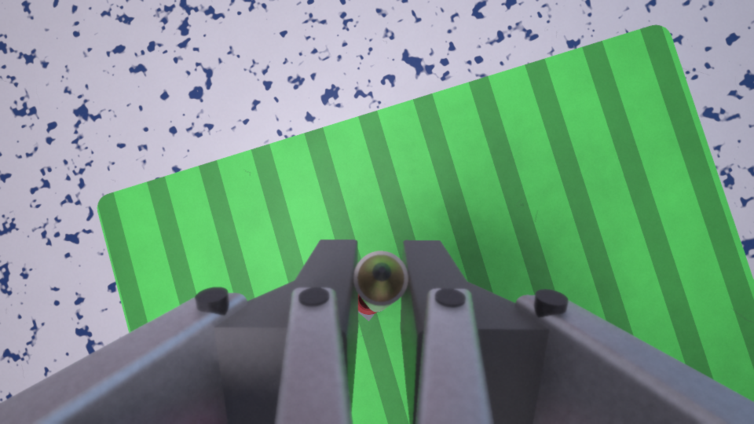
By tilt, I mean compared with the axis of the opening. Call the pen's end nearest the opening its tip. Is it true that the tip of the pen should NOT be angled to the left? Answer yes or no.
no

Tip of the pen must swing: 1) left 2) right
1

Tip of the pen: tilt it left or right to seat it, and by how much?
Left by 3.6°

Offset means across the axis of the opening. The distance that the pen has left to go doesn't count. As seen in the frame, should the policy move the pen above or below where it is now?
Above

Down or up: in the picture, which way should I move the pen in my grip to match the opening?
up

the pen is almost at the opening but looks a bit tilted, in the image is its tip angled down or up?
its tip is angled down.

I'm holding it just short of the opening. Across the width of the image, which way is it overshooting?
To the right.
